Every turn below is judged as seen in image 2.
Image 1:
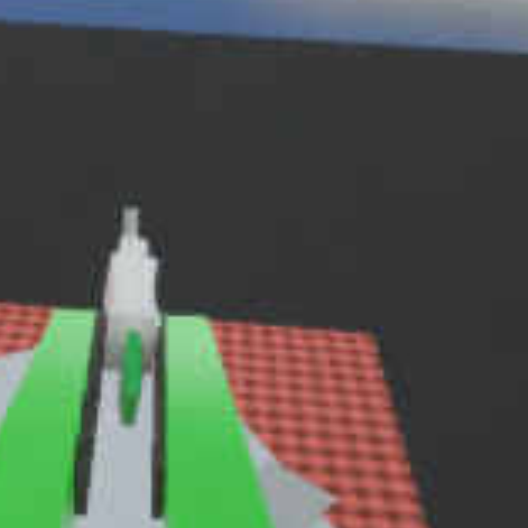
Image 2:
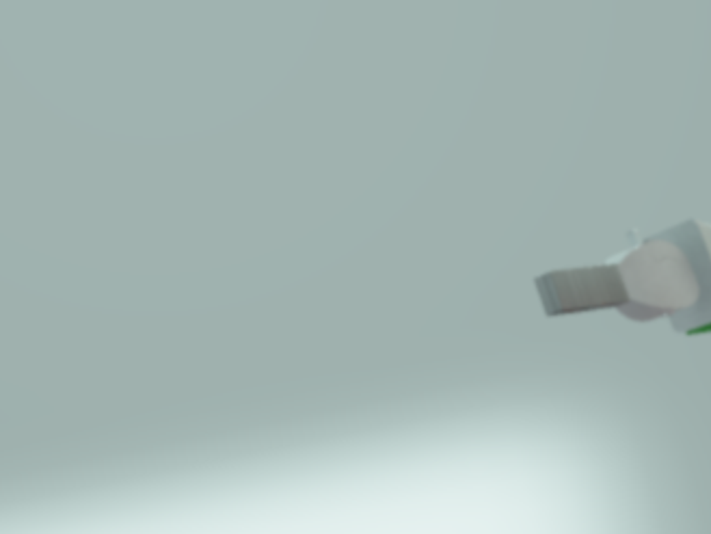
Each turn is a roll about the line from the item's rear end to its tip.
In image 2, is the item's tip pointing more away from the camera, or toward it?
Toward
